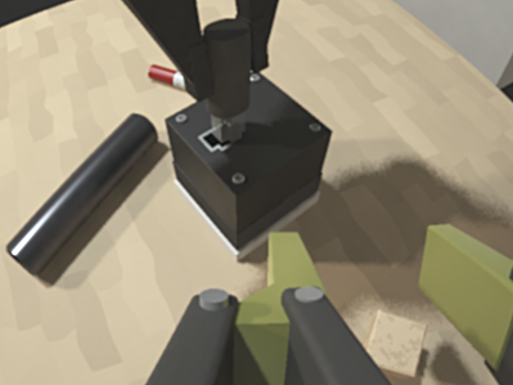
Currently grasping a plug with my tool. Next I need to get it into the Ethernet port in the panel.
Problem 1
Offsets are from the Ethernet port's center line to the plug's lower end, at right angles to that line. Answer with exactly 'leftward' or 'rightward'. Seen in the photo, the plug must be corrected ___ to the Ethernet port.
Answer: leftward
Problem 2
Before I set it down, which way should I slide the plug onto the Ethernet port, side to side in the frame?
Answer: Left
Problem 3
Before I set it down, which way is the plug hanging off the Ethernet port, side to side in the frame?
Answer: Right
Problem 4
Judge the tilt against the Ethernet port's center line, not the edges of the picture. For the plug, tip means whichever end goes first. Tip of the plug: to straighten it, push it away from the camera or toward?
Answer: Away
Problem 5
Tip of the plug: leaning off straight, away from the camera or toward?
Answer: Toward
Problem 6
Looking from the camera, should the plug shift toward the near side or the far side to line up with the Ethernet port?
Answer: Near side
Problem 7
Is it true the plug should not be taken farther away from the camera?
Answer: Yes
